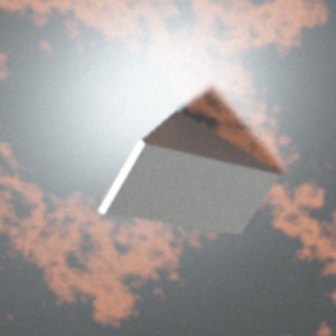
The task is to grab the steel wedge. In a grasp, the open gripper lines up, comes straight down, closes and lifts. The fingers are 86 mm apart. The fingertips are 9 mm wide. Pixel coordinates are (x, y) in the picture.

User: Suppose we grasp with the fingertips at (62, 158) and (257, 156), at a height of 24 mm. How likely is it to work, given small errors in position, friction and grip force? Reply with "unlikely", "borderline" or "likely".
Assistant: unlikely
